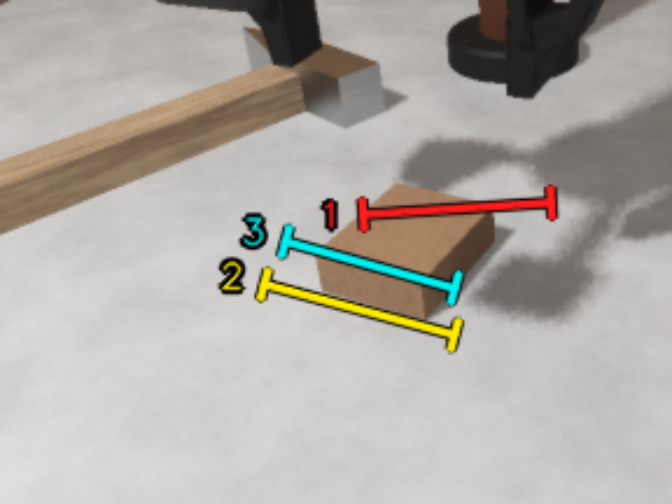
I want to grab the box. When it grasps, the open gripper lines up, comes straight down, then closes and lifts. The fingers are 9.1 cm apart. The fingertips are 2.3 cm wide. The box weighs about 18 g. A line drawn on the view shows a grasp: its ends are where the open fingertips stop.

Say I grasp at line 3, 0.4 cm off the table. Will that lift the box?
Yes
